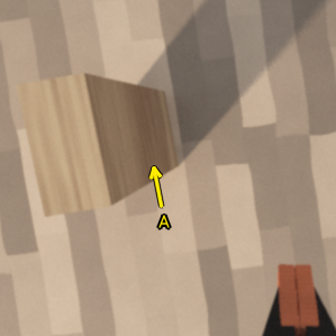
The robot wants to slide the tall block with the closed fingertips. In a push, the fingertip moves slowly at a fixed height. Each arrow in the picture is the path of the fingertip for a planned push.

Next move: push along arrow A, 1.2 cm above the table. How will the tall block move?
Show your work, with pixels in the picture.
The push goes from [161, 206] to [153, 168].
In the picture, it goes mostly up.
The center of mass is at [121, 137]. Projected to the push's height, it's at [147, 132].
The push's line passes through the center of mass.
Pushing up, through the center of mass, slides it with almost no turn.
Answer: It slides along with almost no turn.
